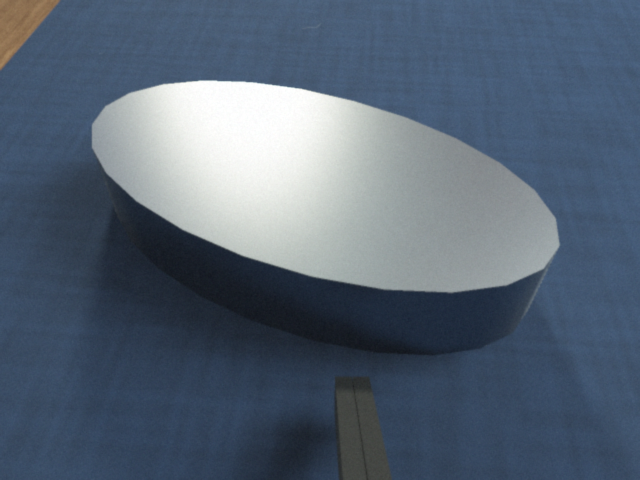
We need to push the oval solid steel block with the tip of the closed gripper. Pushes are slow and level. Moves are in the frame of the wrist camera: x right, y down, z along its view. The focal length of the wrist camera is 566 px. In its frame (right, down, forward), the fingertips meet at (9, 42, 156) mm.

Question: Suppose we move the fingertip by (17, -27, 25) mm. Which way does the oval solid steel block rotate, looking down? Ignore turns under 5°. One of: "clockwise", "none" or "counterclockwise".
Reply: counterclockwise
